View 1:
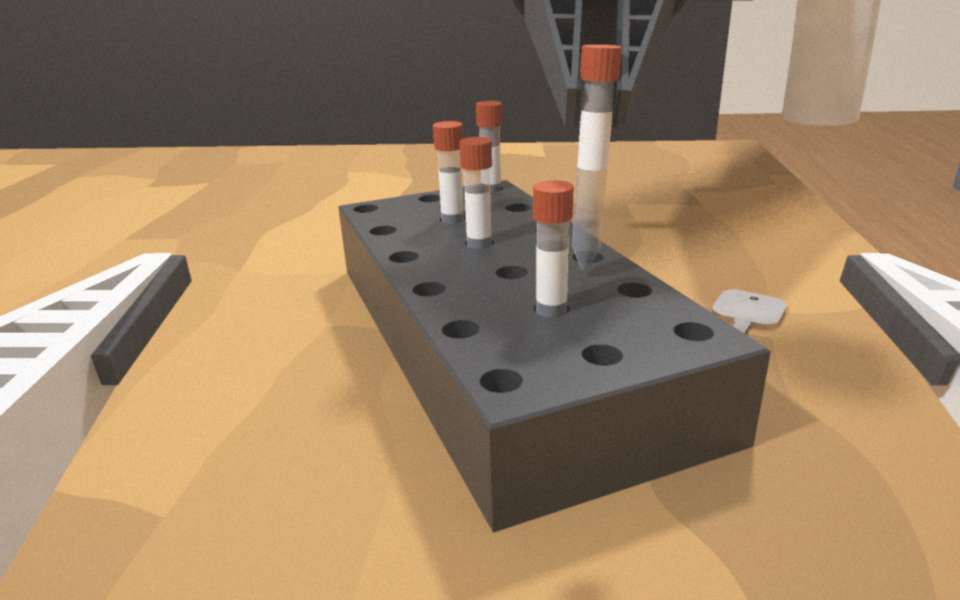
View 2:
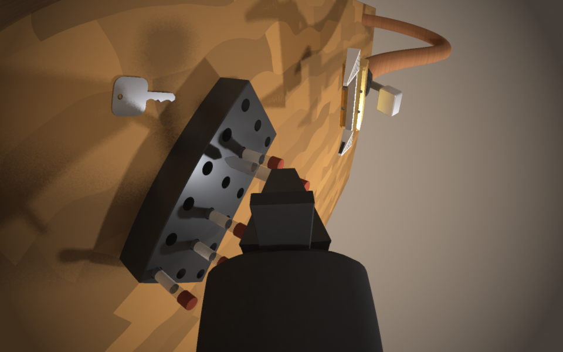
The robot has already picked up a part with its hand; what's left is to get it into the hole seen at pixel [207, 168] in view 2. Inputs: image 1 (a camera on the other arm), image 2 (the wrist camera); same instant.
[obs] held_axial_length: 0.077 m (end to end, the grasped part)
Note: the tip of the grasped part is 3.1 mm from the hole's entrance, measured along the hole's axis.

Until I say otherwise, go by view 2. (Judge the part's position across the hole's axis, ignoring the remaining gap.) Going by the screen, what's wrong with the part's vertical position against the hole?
It's high
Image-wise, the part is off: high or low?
High
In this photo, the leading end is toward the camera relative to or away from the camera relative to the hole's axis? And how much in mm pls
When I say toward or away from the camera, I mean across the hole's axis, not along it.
13.4 mm away
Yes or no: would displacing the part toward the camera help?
Yes
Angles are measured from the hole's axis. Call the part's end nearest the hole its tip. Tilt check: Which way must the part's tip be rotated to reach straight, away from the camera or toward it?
The tip must be rotated 3° toward the camera.
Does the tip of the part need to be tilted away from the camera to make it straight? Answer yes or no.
no
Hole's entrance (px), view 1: [587, 257]
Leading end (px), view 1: [584, 269]
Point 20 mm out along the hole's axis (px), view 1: [589, 208]
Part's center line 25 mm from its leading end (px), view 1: [589, 203]
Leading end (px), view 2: [225, 158]
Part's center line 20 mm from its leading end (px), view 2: [242, 165]
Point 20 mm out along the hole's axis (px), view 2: [225, 176]
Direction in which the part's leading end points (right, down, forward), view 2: [-0.84, -0.31, 0.43]
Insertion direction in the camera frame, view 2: [-0.87, -0.32, 0.38]
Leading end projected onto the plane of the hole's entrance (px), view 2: [222, 157]
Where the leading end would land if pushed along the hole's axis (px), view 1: [584, 276]
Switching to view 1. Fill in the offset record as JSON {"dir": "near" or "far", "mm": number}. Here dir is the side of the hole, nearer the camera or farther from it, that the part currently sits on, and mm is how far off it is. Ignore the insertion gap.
{"dir": "near", "mm": 18.6}
